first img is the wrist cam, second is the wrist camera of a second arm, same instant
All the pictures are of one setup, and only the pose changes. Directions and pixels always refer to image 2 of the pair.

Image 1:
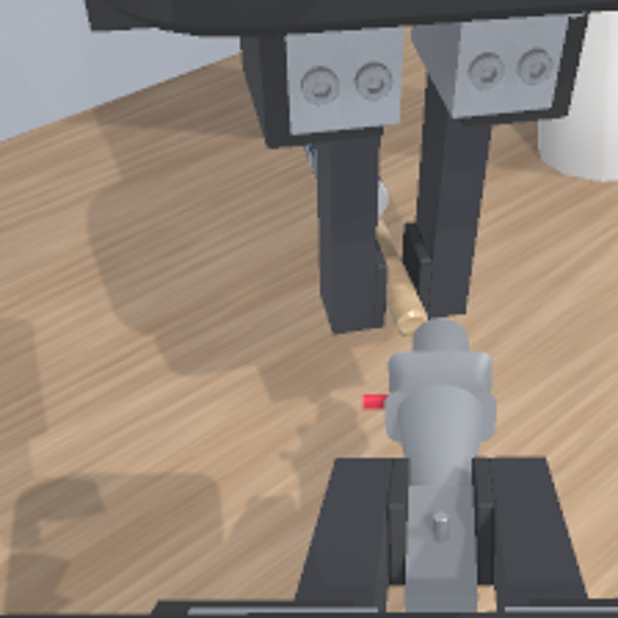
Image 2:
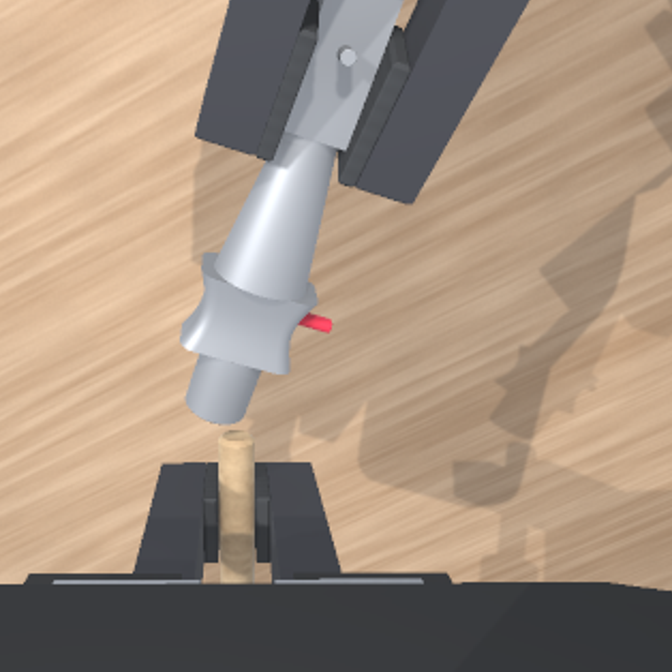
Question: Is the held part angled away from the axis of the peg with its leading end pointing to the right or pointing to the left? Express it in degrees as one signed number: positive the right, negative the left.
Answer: -17
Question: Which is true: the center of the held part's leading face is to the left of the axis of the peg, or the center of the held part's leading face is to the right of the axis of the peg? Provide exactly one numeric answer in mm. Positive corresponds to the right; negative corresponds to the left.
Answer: -3.7
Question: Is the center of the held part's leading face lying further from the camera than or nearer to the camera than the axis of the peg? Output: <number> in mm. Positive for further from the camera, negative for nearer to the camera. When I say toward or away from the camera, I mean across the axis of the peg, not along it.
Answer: 0.0
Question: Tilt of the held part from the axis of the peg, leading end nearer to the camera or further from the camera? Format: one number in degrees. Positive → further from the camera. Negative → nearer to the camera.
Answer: +11
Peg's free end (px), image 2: (236, 435)
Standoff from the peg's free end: 5.5 mm

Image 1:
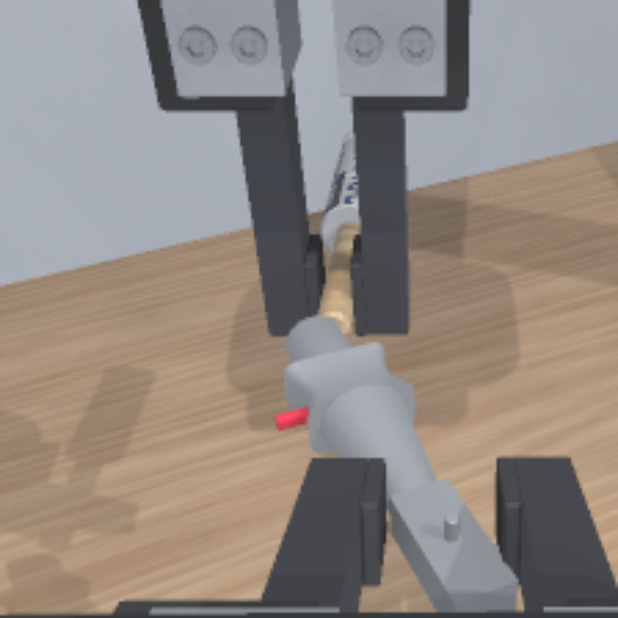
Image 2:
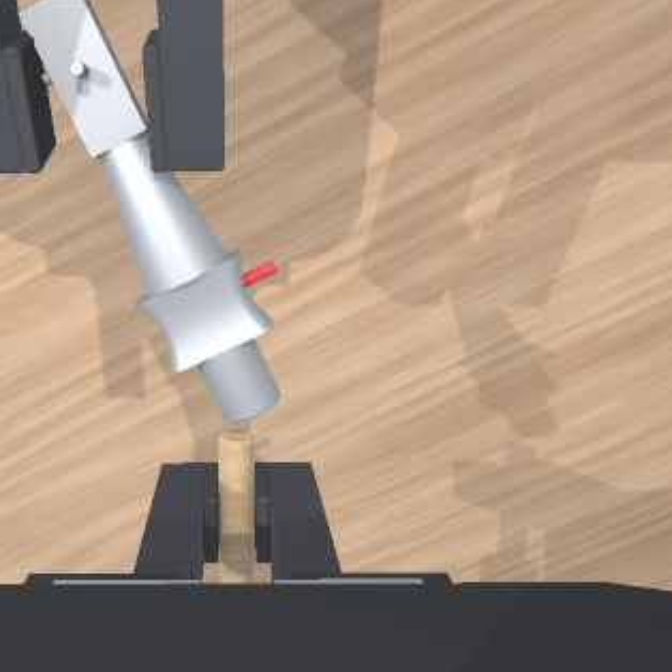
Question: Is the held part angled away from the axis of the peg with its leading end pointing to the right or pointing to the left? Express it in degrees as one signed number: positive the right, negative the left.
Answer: +25
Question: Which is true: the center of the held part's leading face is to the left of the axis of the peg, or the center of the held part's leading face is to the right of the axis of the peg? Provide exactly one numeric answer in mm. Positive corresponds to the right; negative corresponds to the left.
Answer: +3.0
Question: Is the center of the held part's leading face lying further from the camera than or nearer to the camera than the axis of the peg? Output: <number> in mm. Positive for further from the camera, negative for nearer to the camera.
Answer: -0.6
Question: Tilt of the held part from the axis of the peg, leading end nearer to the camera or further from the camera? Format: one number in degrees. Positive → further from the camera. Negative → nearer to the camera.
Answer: -4
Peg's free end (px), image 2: (236, 435)
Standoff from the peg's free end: 5.5 mm

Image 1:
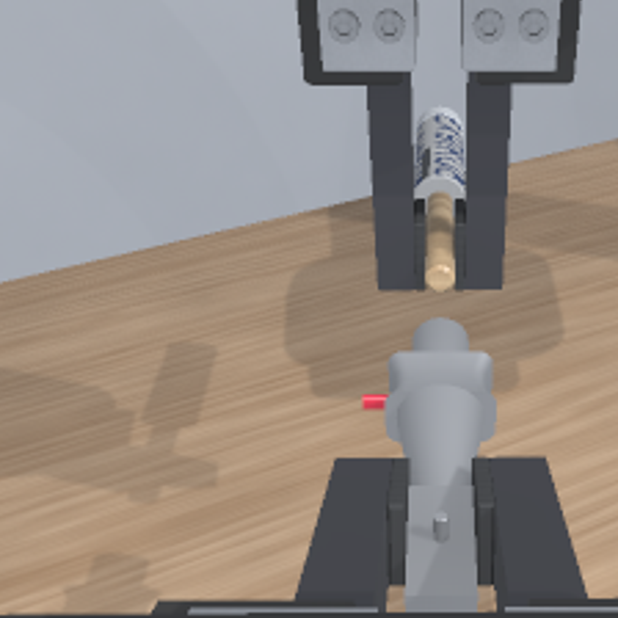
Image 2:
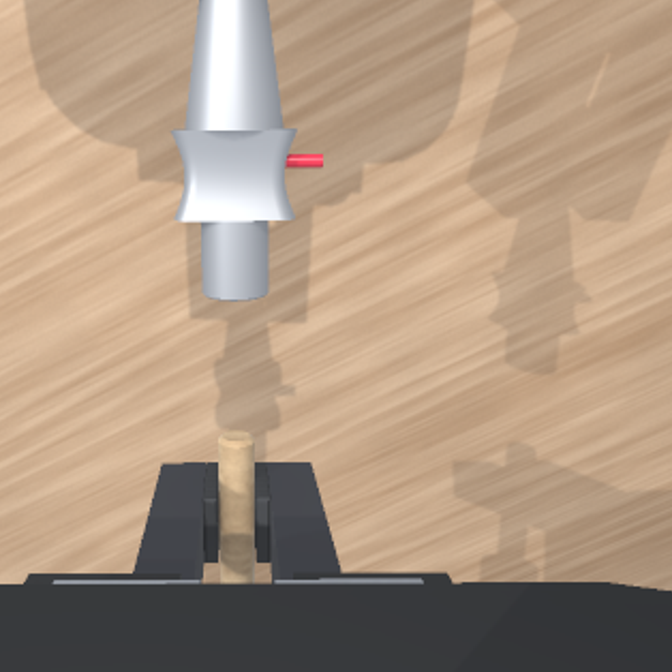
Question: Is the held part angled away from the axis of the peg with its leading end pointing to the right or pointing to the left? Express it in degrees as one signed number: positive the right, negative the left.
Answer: 0
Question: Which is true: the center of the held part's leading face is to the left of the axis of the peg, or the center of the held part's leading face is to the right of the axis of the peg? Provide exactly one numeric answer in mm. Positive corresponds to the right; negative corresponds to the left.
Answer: 0.0
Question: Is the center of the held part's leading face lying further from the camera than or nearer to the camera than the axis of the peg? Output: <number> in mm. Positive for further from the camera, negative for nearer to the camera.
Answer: 0.0
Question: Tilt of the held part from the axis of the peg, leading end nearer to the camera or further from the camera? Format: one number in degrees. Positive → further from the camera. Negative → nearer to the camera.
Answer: 0
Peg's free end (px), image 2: (236, 435)
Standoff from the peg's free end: 25.3 mm

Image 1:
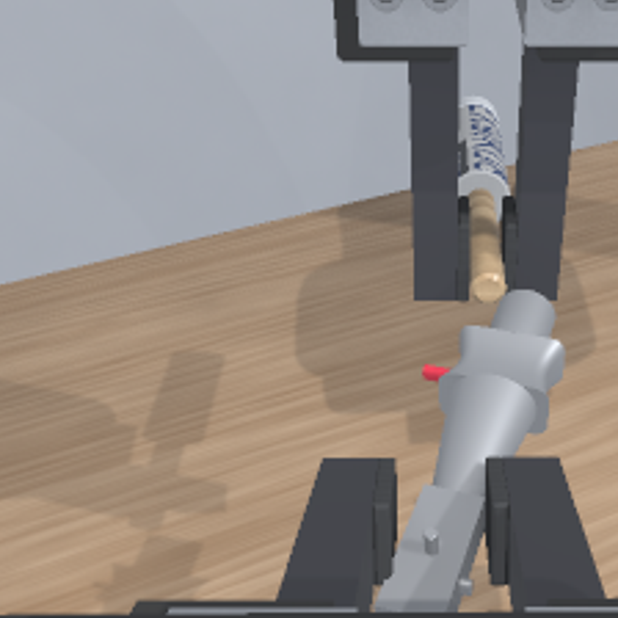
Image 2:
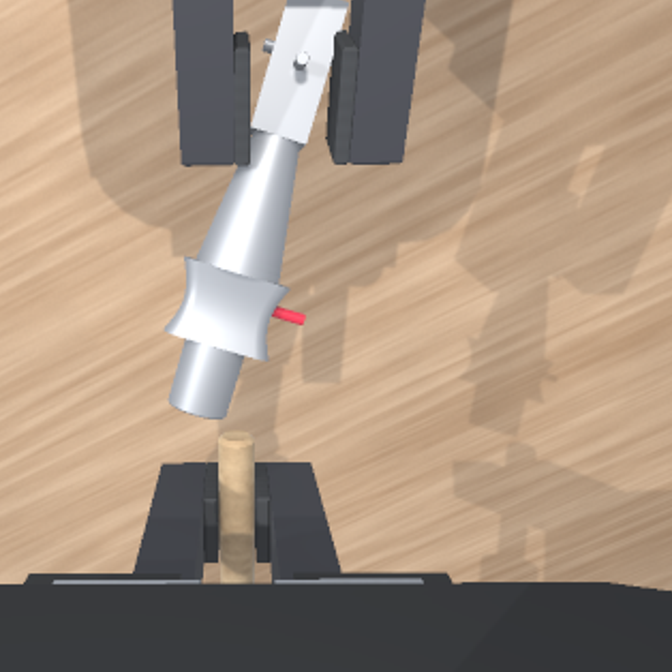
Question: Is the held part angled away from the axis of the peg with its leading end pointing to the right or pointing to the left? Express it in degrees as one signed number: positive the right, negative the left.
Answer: -17
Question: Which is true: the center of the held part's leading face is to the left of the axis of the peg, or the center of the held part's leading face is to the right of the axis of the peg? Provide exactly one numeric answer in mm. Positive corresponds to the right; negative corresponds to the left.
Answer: -6.8
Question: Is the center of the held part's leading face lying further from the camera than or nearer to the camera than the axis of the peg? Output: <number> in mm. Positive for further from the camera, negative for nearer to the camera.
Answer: +2.5
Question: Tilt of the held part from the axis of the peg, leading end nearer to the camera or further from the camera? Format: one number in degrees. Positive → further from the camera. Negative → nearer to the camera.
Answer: -10
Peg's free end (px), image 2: (236, 435)
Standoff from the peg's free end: 4.0 mm
